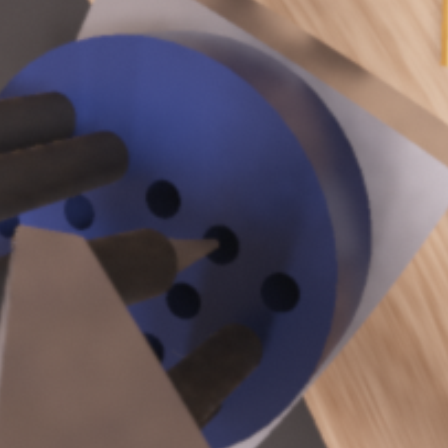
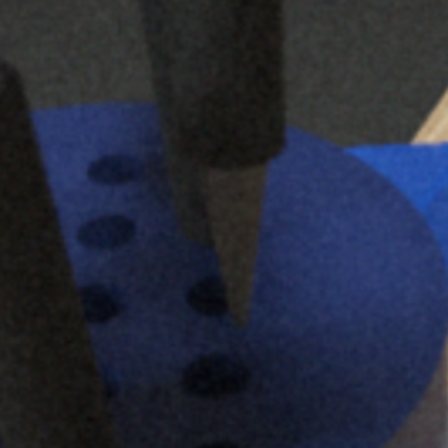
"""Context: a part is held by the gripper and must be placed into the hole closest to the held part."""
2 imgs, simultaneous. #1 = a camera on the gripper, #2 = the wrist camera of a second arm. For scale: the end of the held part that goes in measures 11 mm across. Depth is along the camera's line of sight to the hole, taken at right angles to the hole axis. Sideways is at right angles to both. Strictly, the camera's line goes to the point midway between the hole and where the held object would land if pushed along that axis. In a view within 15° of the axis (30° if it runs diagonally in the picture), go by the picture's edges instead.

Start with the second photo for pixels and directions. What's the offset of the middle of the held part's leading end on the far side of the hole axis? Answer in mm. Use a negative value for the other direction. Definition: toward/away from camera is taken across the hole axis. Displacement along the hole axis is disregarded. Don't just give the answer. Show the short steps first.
The second photo: leading end at [240, 324], hole at [216, 375]
The first photo: leading end at [214, 243], hole at [220, 245]
Let g be the gap along the axis, d the offset away from the second photo's camera, and s the offset to the right in the second photo
s ≈ 5.2 mm
In the second photo it looks 7.6 mm out along the axis: 0.74 g + 0.67 d - 0.01 s = 7.6
In the first photo it looks -1.1 mm across the axis (down is positive): -0.88 d - 0.48 s = -1.1
Solving: g = 11.8 mm, d = -1.6 mm
=> -1.6
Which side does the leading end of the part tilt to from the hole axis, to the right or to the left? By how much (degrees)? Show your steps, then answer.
Leading end at [240, 324]
30 mm back along its center line: [232, 150]
If it were straight, that would be at [217, 163]
The difference has a component of 16.7 px to the right
At about 7.03 px/mm, that's 16.7 / 7.03 = 2.4 mm
Its tail end leans asin(2.4 / 30) = 5° that way, so its leading end points to the left
=> Left, 5°
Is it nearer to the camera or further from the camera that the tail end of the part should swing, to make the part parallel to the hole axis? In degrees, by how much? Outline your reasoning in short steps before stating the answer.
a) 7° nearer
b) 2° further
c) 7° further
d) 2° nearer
If it were straight, the part would be seen about 50° from end-on
It's seen about 57° from end-on
Its tail end leans 57 - 50 = 7° further from the camera, so its leading end points nearer to the camera
=> a
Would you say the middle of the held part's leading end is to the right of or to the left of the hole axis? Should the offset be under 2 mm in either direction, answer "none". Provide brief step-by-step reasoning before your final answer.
Leading end at [240, 324], hole at [216, 375]
Gap along the axis ≈ 11.8 mm
Pushed straight in, it lands at [248, 378]
Its miss has a component of 31.6 px to the right
Scale that way ≈ 6.04 px/mm
Offset = 31.6 / 6.04 = 5.2 mm
=> Right
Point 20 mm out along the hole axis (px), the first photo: [187, 265]
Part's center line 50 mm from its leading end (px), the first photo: [97, 276]
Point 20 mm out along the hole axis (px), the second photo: [200, 281]
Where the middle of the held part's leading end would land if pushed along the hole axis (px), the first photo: [233, 232]
